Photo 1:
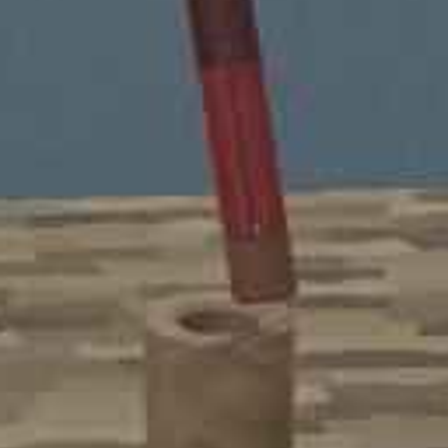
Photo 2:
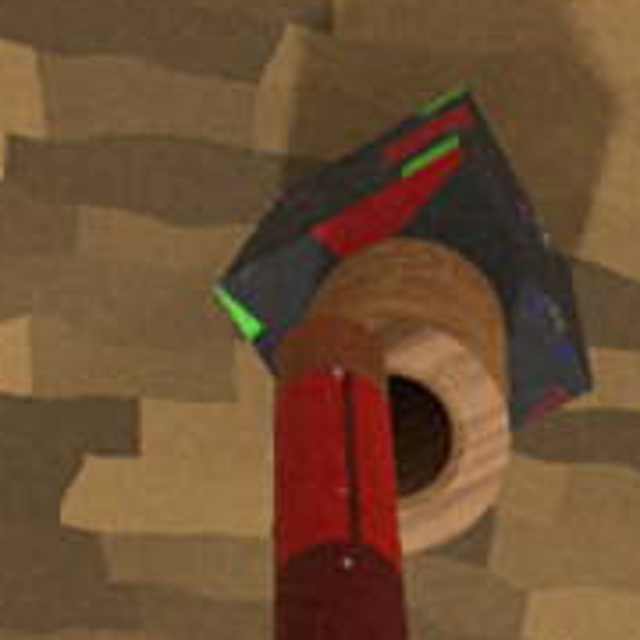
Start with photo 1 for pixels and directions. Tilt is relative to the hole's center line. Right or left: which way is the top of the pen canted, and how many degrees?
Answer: Left, 9 degrees

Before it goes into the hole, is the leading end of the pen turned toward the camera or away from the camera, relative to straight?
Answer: toward

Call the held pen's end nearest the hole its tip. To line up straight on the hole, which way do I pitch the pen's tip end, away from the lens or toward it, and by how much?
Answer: Away from the lens, 14°

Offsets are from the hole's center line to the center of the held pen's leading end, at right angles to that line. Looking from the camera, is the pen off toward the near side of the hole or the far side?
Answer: Near side

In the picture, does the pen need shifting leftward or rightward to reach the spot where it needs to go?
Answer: It needs shifting leftward.

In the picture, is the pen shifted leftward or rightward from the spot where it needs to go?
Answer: It's shifted rightward.

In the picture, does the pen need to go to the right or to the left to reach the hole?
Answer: It needs to go to the left.
